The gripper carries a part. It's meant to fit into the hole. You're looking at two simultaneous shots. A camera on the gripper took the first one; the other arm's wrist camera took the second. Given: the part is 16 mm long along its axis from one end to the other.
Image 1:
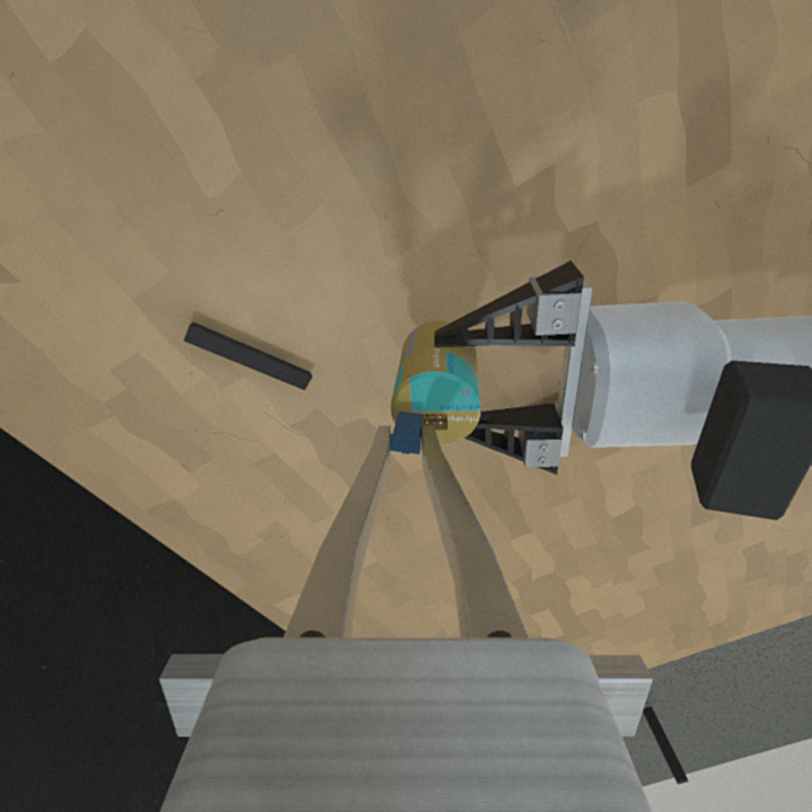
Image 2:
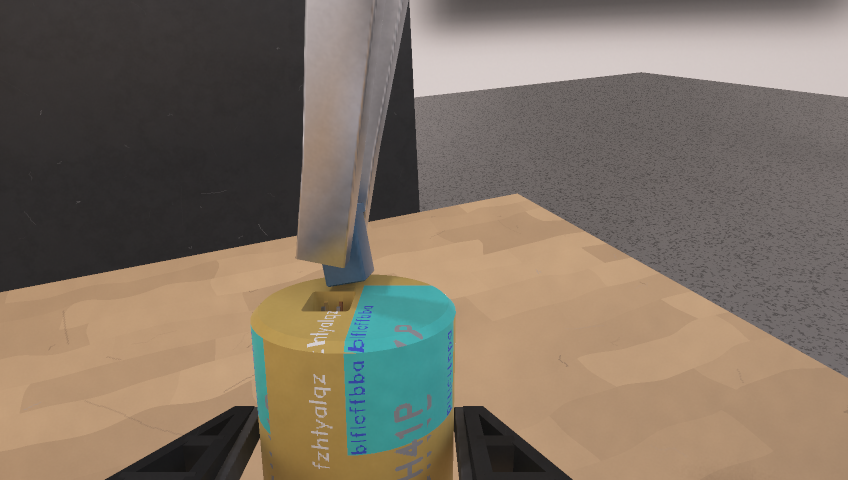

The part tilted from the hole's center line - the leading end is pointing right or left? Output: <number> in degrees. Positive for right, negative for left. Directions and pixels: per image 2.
9.1
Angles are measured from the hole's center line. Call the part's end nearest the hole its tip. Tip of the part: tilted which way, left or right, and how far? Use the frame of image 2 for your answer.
9.1° to the right
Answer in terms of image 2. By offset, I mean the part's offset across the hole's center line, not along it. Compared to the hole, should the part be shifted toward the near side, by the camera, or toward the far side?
Toward the near side, 9.4 mm.
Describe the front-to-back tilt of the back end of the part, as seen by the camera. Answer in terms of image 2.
Leaning away from the camera
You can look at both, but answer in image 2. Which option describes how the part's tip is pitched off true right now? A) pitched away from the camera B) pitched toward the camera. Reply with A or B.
B
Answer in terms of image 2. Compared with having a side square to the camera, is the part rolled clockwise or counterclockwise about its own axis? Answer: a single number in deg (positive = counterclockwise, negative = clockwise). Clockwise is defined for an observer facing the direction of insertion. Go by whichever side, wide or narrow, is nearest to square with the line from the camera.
-14.7
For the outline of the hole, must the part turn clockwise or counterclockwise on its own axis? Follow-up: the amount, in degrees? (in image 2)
4.2° counterclockwise
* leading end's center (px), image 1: [411, 418]
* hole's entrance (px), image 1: [434, 422]
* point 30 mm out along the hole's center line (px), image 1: [431, 467]
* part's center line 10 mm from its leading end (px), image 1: [407, 435]
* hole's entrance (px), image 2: [330, 300]
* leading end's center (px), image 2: [351, 278]
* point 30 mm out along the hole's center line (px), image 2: [323, 145]
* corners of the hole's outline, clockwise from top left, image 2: [313, 291], [356, 291], [348, 311], [300, 311]
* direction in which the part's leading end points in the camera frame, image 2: [0.18, 0.98, 0.12]
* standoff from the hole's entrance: 1.3 mm
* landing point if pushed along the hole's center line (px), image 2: [351, 284]
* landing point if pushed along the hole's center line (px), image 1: [411, 417]
